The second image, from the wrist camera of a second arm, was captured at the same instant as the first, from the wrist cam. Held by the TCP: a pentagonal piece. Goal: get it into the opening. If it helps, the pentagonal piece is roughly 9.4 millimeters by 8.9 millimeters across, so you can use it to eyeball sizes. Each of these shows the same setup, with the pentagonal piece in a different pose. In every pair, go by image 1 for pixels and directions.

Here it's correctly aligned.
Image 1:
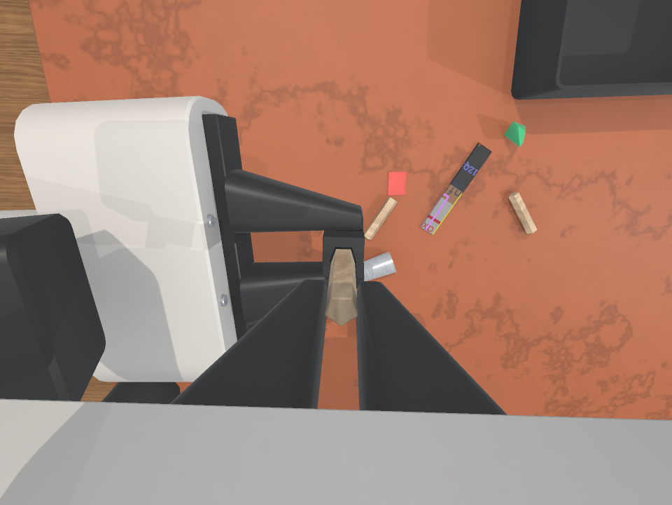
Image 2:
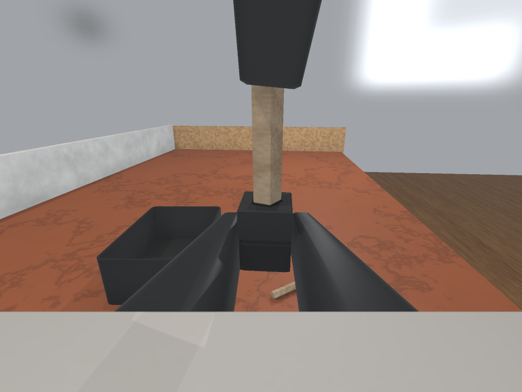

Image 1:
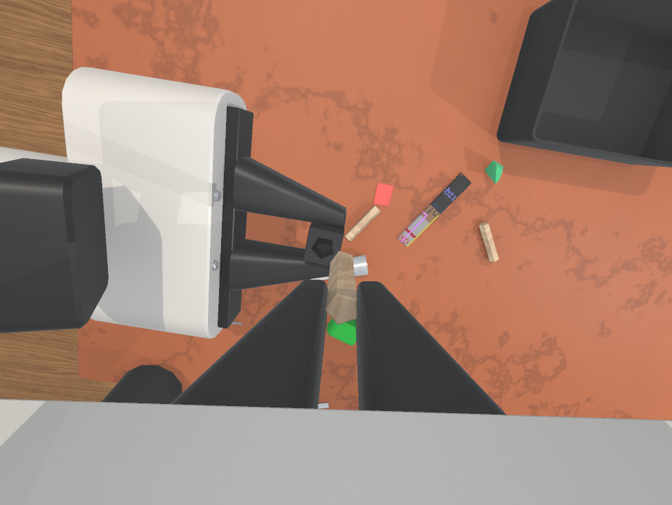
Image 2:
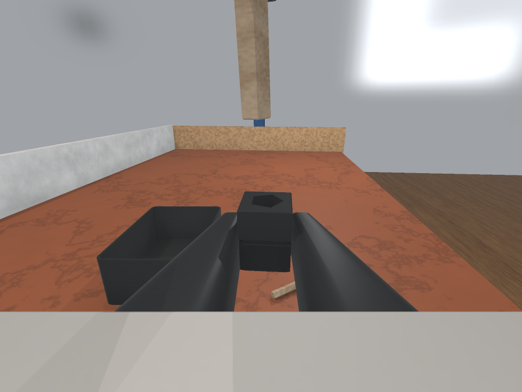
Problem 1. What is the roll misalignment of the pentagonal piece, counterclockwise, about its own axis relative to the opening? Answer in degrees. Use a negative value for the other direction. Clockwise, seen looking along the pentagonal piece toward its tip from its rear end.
-4.1
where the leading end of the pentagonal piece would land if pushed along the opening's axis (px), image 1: (343,243)
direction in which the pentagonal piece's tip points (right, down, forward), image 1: [0.00, -0.28, 0.96]

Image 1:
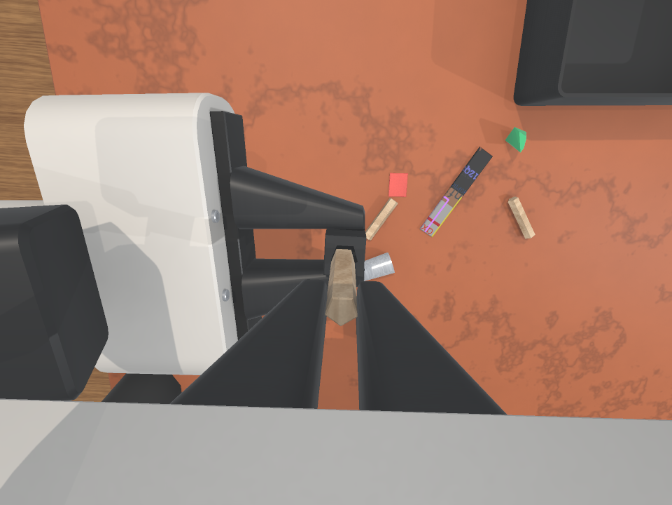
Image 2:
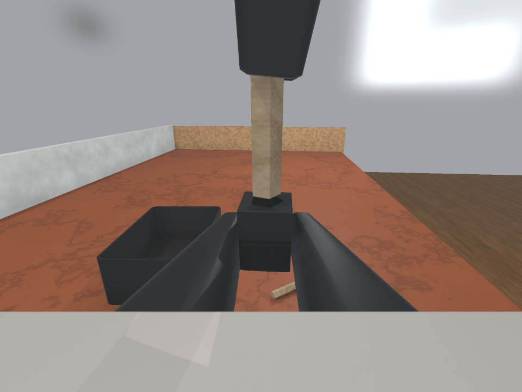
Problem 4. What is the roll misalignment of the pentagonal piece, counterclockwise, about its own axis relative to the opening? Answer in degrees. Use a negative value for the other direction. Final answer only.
0.0
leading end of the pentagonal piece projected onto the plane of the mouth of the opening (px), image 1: (343,256)
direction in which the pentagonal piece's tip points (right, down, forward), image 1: [0.01, -0.32, 0.95]

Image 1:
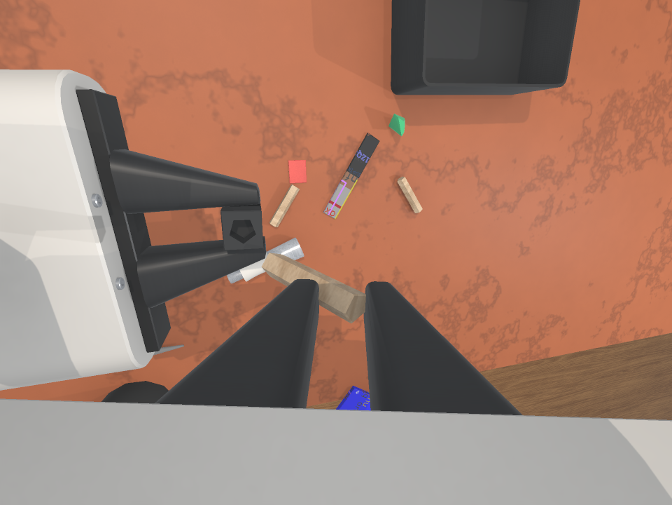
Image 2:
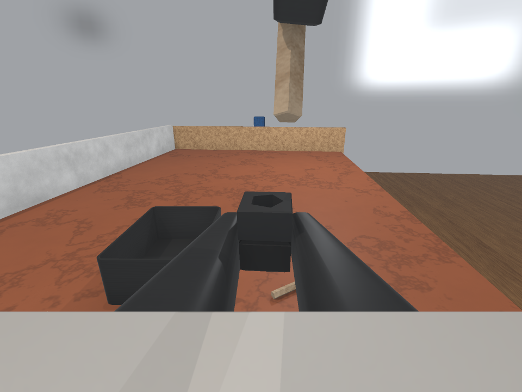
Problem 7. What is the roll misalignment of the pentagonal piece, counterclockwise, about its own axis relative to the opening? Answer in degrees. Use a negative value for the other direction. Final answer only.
-17.7
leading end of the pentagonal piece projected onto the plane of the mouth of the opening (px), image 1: (269,243)
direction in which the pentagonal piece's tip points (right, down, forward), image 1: [-0.69, -0.27, 0.68]
